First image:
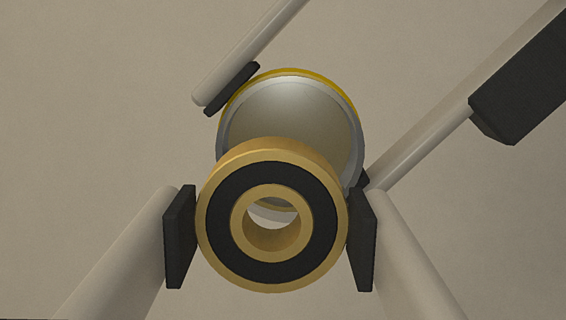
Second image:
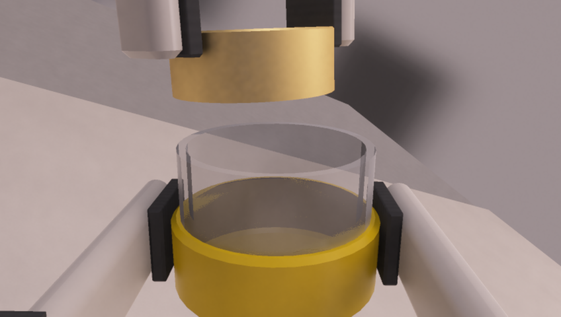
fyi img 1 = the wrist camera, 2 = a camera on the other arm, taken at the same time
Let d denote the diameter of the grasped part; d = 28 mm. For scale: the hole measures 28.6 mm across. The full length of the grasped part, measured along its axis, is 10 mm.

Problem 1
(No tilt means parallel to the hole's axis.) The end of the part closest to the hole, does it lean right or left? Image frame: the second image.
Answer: It leans right.
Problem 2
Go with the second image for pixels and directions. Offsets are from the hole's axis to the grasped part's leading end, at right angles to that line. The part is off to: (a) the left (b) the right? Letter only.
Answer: a
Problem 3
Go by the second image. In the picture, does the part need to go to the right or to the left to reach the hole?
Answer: It needs to go to the right.
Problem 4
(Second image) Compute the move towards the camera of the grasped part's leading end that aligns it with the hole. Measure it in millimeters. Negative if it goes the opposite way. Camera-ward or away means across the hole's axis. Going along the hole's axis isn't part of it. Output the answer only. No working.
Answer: +9.3
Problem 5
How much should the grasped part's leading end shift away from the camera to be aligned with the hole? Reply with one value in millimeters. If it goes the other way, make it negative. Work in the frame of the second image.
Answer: -9.3
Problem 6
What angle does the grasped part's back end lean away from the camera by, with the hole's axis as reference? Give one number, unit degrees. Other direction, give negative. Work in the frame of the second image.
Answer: +2.3
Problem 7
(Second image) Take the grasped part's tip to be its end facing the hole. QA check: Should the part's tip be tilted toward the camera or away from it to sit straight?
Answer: The tip should be tilted 2.3° away from the camera.
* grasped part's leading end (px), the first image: [272, 204]
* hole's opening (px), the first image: [290, 151]
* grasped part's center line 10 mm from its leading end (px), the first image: [271, 223]
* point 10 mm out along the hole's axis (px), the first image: [290, 161]
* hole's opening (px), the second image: [276, 144]
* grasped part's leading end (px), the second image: [254, 90]
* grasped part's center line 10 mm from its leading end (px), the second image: [251, 31]
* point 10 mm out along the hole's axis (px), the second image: [276, 81]
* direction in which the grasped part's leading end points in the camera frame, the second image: [0.03, 0.96, 0.26]
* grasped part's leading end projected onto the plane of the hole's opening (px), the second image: [254, 129]
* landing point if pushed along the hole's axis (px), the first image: [273, 194]
